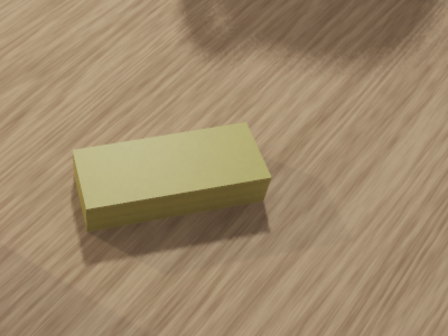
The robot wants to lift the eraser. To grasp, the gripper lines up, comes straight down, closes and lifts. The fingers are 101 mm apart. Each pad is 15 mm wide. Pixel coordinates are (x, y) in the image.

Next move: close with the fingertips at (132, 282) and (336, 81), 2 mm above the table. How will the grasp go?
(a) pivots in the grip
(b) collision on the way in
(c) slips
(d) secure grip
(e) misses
c
